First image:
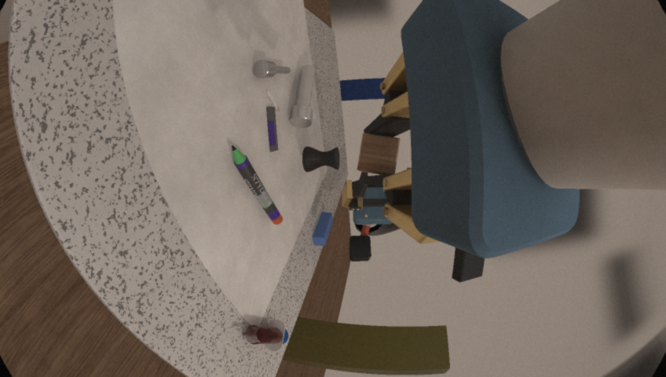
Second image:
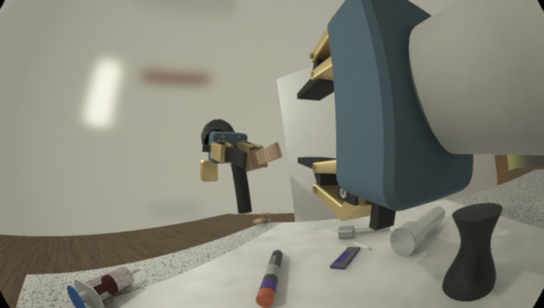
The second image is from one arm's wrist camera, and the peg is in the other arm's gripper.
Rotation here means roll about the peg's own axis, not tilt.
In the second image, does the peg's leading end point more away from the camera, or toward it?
toward

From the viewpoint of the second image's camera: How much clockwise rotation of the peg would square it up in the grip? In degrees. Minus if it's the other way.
10

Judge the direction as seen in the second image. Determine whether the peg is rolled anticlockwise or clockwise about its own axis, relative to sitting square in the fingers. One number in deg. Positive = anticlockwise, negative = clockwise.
10

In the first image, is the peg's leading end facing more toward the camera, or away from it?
away

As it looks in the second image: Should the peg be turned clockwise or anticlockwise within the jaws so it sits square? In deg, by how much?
10° clockwise
